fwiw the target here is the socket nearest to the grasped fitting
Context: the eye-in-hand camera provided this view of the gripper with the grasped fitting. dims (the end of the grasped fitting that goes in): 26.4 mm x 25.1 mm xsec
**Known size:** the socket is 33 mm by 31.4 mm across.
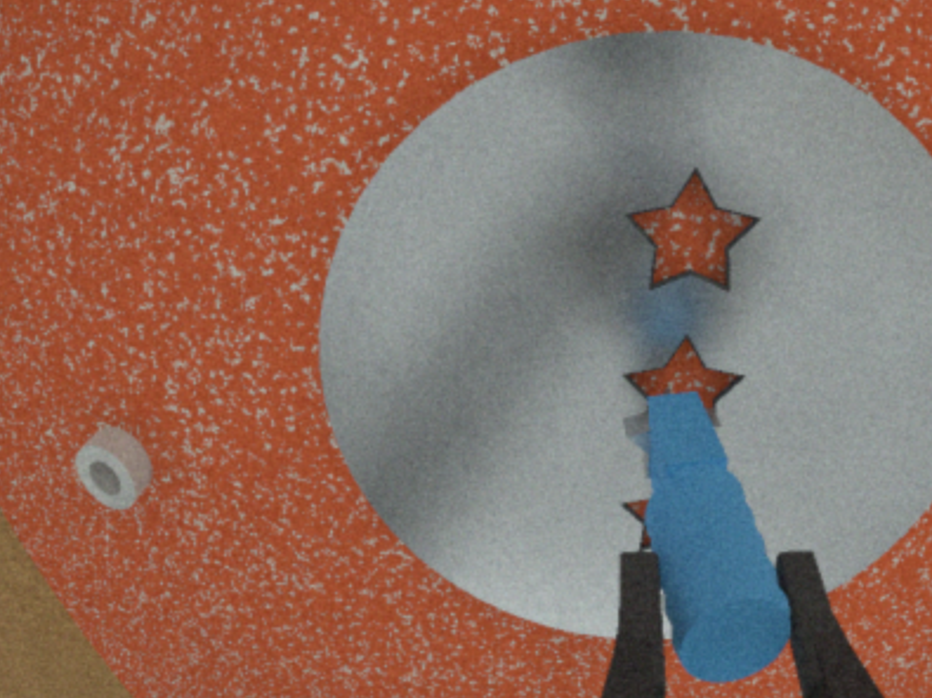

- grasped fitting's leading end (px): (668, 424)
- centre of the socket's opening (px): (683, 393)
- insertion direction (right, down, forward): [0.00, -0.51, 0.86]
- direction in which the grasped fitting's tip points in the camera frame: [-0.11, -0.55, 0.83]
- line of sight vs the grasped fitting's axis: 36 degrees
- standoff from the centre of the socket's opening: 8.6 mm
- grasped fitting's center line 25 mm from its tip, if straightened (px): (675, 476)
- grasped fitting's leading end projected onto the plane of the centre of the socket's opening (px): (666, 409)

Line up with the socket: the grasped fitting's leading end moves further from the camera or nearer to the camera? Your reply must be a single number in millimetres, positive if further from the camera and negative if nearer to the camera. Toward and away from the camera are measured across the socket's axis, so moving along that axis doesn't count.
-4.7

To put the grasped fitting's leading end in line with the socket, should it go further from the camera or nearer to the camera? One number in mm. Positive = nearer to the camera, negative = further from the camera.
4.7

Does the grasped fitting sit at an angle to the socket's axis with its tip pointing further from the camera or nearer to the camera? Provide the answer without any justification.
nearer

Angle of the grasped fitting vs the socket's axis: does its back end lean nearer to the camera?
no

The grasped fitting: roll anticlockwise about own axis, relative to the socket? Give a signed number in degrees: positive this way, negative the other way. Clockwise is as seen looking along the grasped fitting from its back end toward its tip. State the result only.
4

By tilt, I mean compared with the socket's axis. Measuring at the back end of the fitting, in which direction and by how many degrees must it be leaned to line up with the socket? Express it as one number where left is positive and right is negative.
+6°

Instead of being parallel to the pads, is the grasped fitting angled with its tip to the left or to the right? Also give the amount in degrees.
7 degrees left
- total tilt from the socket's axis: 7 degrees
